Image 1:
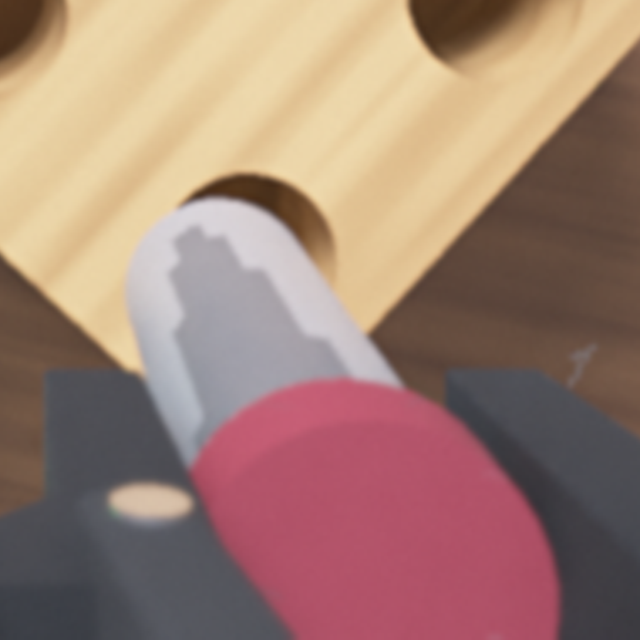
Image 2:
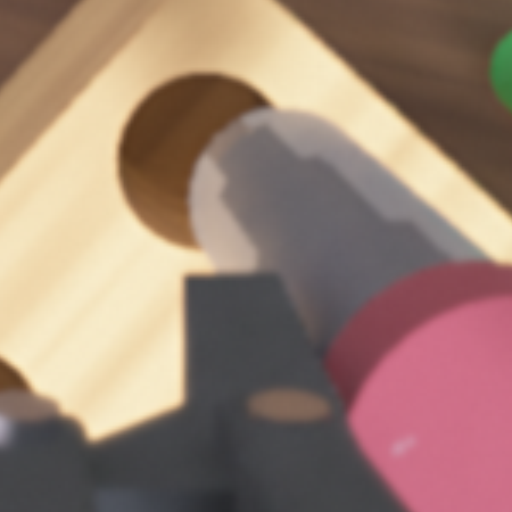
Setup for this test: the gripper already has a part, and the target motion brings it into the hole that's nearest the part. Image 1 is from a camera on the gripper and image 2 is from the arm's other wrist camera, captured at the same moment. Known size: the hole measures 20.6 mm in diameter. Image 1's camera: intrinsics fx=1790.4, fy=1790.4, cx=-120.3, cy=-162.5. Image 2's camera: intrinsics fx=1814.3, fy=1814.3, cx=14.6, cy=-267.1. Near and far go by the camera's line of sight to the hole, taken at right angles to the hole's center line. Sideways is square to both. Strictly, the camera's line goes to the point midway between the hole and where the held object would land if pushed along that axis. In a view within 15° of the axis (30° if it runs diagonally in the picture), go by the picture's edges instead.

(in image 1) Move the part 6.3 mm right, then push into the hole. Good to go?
Not yet. Tilt the part's rear end 2.7° right, pivoting on its tip. Then make that move, and push it straight in.
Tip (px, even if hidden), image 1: x=217, y=291
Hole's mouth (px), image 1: x=248, y=261
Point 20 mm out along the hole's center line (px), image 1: x=286, y=306
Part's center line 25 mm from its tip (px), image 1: x=252, y=363
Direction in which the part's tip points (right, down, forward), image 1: [0.06, -0.02, 1.00]
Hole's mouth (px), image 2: x=205, y=161
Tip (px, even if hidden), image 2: x=282, y=199
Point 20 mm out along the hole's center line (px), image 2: x=227, y=207
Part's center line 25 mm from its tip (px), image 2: x=337, y=265
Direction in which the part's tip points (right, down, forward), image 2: [-0.06, 0.02, 1.00]
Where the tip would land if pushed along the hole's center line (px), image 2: x=261, y=164
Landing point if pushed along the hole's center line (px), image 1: x=193, y=257

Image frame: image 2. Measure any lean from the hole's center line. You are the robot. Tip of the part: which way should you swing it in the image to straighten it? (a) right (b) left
a

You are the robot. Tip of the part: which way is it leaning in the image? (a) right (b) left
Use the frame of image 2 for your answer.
b
